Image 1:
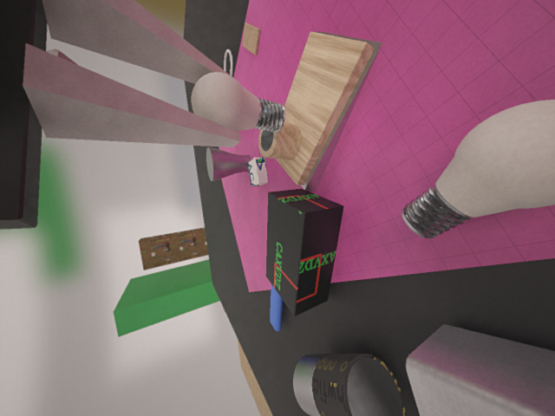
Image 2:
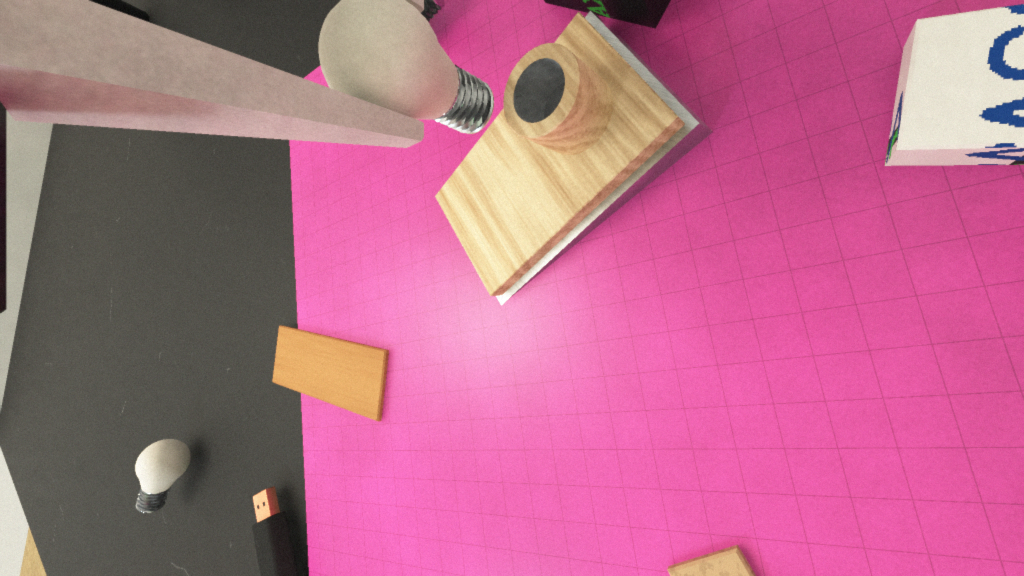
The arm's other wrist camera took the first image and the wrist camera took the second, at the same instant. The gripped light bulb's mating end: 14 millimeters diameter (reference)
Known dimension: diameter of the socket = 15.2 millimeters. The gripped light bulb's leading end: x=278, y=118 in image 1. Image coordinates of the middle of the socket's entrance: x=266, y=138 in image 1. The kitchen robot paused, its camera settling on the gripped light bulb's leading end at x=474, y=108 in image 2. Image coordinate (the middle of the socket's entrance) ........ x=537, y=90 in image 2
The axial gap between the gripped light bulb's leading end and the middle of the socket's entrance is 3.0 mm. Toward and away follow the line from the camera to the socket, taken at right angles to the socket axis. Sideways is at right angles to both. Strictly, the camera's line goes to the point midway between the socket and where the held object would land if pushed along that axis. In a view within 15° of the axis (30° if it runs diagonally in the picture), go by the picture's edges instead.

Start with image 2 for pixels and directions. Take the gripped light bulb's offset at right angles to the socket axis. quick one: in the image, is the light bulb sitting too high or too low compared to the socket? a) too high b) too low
b
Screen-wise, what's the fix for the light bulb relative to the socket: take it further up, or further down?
Take it further up on the screen.
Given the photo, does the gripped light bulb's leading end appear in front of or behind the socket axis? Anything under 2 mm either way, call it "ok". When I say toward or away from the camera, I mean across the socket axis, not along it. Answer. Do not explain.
behind
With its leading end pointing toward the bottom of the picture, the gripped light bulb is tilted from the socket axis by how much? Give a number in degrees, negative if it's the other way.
+1
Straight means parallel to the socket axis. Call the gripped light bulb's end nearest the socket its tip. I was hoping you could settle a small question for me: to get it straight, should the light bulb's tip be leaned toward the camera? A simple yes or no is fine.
Yes
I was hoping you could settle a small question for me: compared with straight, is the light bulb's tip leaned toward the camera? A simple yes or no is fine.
No
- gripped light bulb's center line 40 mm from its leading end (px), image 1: x=195, y=100
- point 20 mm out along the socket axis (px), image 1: x=235, y=132
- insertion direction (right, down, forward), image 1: [0.84, -0.04, 0.55]
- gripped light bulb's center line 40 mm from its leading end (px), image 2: x=335, y=37
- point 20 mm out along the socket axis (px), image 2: x=482, y=56
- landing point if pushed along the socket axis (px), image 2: x=482, y=112
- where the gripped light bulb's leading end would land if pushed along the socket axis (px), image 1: x=283, y=119
